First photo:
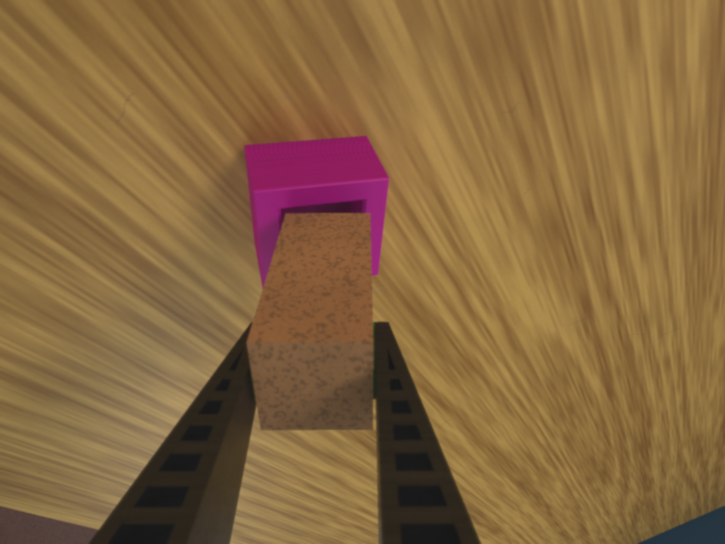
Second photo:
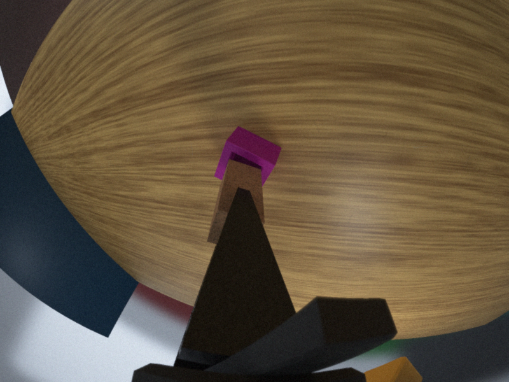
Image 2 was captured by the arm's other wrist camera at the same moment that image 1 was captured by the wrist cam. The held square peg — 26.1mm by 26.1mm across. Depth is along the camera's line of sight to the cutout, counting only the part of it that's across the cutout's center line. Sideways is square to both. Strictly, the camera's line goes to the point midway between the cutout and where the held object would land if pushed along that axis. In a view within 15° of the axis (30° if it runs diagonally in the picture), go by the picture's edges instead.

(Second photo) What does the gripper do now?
Tilt the held square peg's back end 10.9 degrees left and 16.5 degrees away from the camera, pivoting on its tip. Roll it 2.5 degrees clockwise, as seen from its back end. Move the held square peg 1.1 mm left and 0.6 mm toward the camera. Then slide it straight in.
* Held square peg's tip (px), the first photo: (329, 250)
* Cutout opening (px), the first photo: (322, 238)
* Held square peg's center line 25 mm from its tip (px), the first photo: (324, 293)
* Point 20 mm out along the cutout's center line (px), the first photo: (336, 279)
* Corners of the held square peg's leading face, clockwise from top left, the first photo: (285, 213), (370, 212), (370, 284), (292, 284)
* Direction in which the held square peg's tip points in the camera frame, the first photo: [0.00, -0.53, 0.85]
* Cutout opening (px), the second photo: (241, 171)
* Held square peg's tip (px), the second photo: (239, 178)
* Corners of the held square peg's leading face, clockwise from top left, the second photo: (229, 159), (260, 169), (249, 195), (220, 186)
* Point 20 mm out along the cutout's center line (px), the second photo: (233, 187)
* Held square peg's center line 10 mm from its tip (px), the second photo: (239, 184)
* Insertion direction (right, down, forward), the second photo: [0.29, -0.64, 0.71]
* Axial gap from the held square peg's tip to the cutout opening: 7.4 mm
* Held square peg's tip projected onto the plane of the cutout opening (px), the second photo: (242, 172)
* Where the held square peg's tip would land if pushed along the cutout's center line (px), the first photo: (324, 235)
